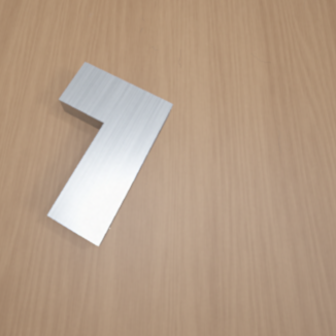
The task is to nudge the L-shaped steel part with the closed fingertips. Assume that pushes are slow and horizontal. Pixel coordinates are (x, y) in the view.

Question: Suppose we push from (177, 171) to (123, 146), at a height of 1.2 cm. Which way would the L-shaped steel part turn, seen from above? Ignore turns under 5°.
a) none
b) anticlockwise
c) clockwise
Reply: a

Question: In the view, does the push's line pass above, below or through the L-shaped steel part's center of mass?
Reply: Through it
